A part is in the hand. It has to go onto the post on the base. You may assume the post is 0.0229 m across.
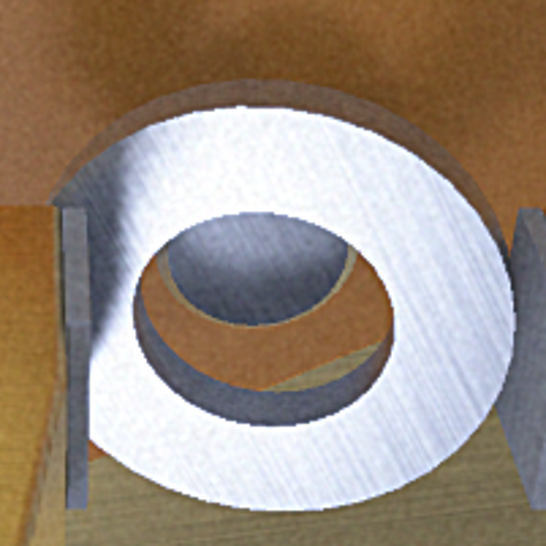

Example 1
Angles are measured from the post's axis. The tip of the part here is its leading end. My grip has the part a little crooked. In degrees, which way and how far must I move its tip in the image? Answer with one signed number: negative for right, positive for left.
10°
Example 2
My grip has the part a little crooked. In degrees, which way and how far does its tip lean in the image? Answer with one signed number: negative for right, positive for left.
-10°
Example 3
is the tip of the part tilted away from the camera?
yes
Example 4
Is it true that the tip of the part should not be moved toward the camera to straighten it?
No
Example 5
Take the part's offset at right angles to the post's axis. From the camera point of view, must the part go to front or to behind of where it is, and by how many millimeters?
To behind, 1.7 mm
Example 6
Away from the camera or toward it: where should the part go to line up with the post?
Away from it
